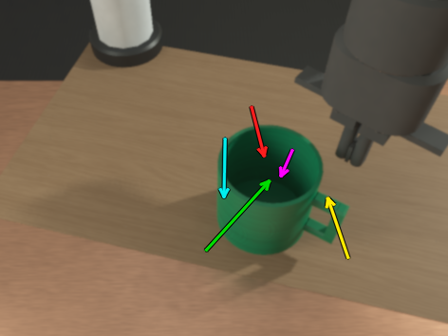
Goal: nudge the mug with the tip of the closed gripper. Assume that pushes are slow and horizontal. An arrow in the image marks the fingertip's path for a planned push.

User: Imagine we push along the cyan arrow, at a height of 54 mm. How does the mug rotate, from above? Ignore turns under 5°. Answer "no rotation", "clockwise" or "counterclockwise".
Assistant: counterclockwise

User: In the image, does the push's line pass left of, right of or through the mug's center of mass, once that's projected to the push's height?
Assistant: Left of it

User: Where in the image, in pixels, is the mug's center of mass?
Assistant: (270, 198)

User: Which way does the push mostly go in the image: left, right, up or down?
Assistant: down

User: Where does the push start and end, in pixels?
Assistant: From (225, 138) to (224, 196)
